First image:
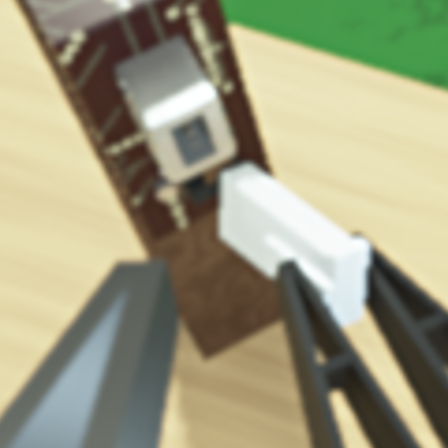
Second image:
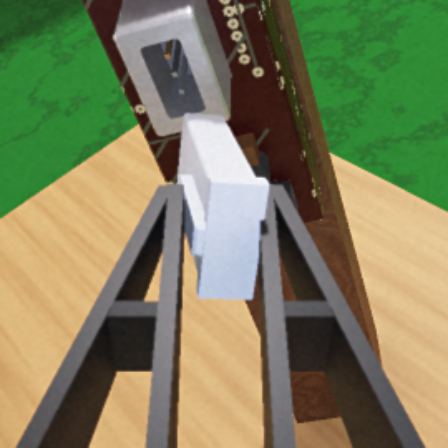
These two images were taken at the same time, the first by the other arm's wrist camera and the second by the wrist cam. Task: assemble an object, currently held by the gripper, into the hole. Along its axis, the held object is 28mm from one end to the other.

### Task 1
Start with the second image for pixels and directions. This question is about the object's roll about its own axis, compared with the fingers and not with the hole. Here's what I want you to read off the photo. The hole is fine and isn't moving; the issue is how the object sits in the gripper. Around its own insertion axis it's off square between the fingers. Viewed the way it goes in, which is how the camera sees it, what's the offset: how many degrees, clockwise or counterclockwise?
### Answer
6.6 degrees clockwise
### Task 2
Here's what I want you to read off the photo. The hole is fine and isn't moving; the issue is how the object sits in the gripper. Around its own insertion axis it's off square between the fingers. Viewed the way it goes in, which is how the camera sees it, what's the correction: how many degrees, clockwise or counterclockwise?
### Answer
6.6 degrees counterclockwise
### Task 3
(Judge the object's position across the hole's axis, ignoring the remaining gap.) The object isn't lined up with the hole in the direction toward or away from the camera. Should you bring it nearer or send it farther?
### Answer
Nearer
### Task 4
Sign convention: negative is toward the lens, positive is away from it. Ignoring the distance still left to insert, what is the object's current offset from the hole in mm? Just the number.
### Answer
7
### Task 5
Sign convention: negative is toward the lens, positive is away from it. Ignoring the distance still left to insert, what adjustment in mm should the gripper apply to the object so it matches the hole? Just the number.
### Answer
-7
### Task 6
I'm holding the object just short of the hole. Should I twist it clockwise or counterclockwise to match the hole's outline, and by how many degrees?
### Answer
Counterclockwise, 24.8 degrees.
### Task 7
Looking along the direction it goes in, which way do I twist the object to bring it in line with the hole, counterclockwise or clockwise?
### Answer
Twist it 24.8° counterclockwise.
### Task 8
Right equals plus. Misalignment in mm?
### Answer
5 mm
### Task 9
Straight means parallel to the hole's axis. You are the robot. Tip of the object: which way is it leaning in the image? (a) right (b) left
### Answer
b
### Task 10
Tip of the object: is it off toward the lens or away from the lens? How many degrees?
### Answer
Away from the lens, 19.4°
